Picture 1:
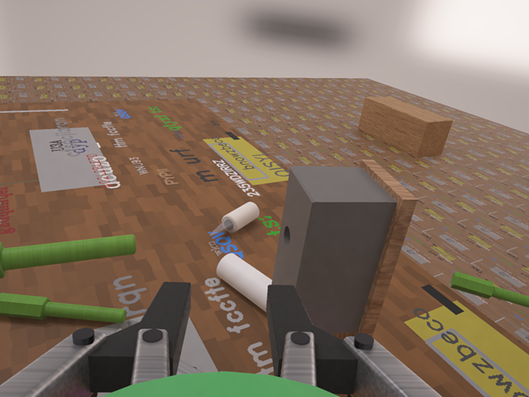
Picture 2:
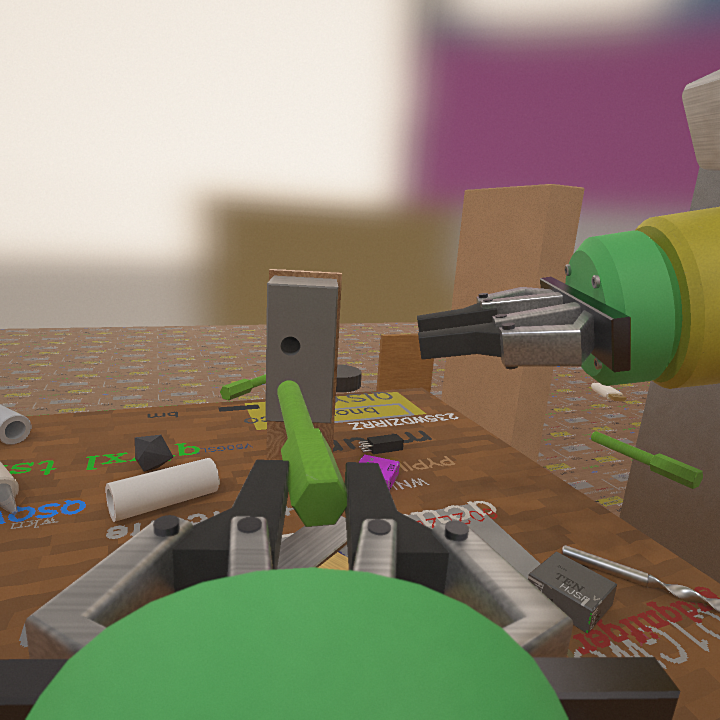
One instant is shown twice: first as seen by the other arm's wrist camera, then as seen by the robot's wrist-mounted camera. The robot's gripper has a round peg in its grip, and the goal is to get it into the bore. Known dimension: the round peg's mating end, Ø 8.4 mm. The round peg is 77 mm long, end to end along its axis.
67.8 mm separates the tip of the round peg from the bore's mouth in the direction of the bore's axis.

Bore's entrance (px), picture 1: [286, 236]
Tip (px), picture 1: [135, 244]
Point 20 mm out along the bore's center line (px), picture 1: [245, 237]
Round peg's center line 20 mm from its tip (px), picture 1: [83, 250]
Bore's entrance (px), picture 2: [290, 346]
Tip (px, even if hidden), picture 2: [288, 390]
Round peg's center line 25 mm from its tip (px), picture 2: [296, 416]
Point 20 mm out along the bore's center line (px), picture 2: [287, 356]
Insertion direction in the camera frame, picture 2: [-0.07, -0.27, 0.96]
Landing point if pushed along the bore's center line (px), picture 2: [297, 346]
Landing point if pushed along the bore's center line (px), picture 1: [289, 240]

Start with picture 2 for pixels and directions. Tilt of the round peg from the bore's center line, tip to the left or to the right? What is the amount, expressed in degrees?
10° left

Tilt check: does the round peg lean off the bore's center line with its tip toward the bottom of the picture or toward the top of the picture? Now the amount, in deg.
1° up
